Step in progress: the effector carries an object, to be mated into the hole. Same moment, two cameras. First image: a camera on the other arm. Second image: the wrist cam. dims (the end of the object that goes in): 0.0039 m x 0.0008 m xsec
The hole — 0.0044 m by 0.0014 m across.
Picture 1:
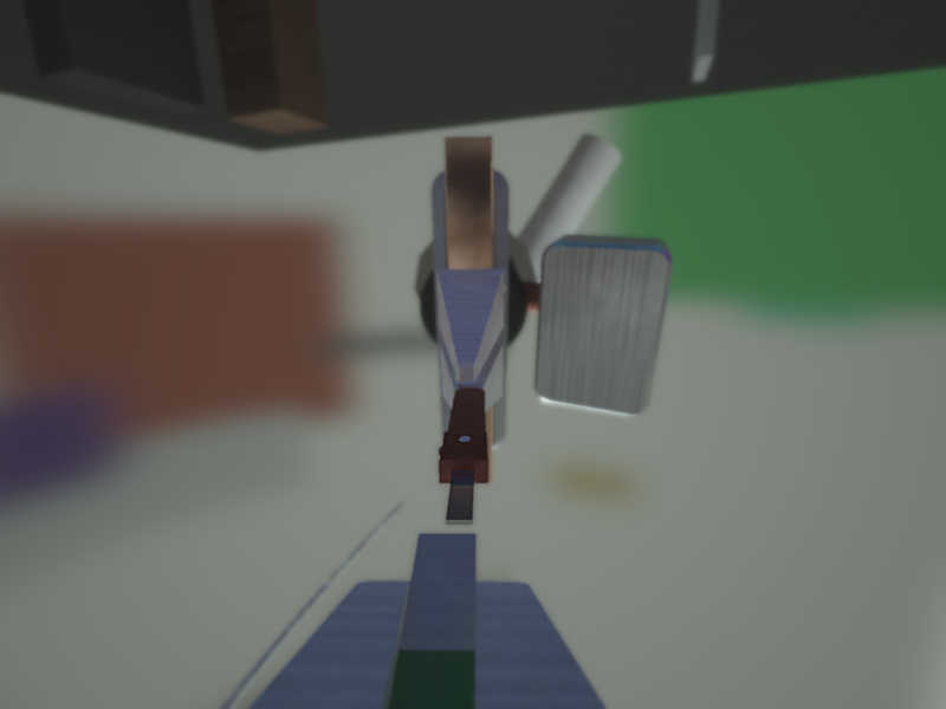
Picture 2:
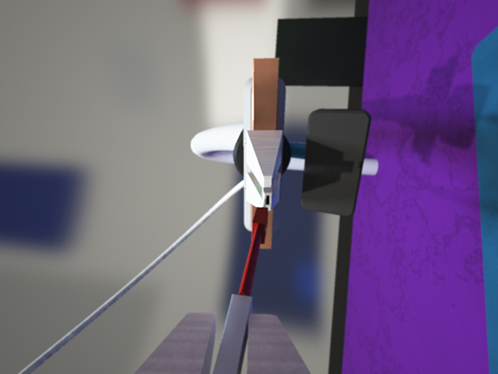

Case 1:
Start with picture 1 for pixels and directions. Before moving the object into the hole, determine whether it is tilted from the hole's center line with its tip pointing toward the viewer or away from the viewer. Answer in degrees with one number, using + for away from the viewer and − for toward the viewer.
-7.4
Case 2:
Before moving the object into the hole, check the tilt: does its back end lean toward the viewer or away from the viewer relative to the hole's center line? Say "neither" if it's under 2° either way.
Away
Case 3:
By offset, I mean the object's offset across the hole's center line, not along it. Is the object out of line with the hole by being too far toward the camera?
No
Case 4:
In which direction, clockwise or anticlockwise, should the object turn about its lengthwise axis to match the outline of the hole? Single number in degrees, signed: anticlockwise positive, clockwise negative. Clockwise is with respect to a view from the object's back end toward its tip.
+0.6
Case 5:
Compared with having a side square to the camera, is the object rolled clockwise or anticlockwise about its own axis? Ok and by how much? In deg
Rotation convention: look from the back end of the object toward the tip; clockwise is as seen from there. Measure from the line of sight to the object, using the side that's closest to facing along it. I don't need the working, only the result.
Clockwise, 5.2°
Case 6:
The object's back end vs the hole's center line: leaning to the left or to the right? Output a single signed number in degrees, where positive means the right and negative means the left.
+0.9
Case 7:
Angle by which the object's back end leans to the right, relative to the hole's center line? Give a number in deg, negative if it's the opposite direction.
+0.9
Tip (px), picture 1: (459,522)
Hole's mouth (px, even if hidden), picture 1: (448,543)
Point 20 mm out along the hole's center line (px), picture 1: (455,452)
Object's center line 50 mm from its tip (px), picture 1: (469,400)
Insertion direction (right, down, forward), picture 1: [-0.01, 0.36, -0.93]
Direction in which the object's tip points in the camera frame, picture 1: [-0.02, 0.24, -0.97]
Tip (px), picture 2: (265,202)
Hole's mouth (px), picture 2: (267,200)
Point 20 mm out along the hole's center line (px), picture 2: (270,220)
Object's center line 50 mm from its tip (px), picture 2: (246,285)
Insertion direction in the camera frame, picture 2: [0.02, -0.35, 0.94]
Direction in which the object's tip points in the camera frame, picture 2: [0.15, -0.34, 0.93]
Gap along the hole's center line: 5.3 mm
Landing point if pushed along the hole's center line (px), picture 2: (264,197)
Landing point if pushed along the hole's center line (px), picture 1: (457,552)
